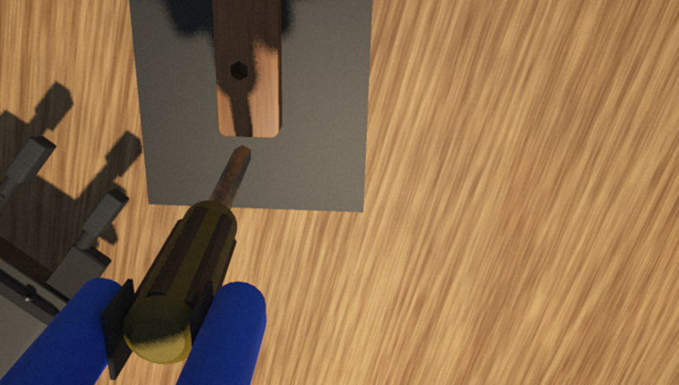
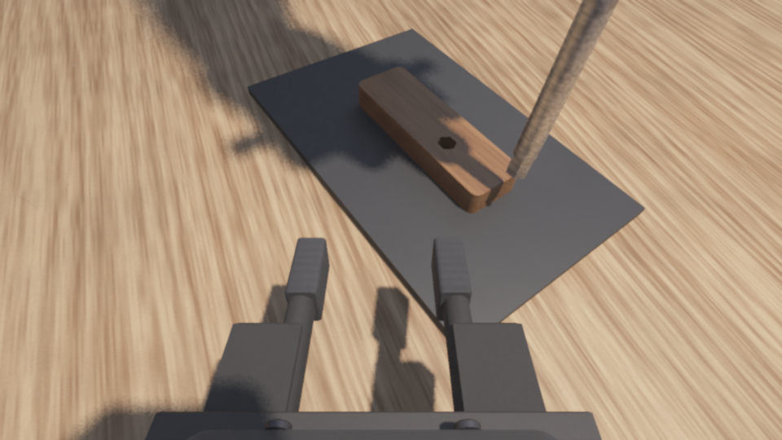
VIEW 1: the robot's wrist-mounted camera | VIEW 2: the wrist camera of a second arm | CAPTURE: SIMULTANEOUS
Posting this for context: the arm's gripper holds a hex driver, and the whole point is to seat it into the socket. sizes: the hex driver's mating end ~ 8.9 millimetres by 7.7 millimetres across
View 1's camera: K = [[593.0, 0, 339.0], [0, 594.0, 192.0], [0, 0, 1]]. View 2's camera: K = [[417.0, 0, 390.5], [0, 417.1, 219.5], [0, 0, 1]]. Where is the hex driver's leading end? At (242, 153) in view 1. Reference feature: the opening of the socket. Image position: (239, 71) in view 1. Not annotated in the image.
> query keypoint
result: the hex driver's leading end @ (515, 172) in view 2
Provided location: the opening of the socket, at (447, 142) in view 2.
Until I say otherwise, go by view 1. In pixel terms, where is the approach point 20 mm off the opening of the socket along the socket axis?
(230, 78)
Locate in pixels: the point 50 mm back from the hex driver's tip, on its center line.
(225, 192)
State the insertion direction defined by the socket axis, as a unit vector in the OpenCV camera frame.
[0.04, -0.36, 0.93]
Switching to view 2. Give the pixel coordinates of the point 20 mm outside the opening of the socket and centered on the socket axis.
(455, 107)
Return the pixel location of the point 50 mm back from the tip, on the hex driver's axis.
(571, 59)
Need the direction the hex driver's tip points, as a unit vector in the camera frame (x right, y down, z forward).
[-0.10, 0.60, 0.79]
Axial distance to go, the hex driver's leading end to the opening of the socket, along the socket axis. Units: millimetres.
11.6 mm
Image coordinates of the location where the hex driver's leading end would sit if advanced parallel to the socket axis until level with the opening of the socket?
(507, 191)
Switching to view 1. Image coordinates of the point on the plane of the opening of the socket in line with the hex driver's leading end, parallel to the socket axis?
(247, 146)
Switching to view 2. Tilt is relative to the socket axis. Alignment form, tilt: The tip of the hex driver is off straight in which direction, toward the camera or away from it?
The tip is off straight by 2° toward the camera.
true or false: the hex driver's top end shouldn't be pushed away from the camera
true
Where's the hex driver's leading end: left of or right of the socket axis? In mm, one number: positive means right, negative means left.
31.6
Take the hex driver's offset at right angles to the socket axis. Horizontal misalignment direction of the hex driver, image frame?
right
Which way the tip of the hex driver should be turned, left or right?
It should be turned to the right.
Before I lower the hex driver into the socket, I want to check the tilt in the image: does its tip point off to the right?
No
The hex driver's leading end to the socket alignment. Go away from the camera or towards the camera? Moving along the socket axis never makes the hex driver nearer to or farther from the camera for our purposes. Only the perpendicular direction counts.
Away
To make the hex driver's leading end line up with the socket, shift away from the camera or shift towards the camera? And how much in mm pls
Away, 18.1 mm
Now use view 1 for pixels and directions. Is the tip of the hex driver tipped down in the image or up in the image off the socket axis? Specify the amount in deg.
0 deg
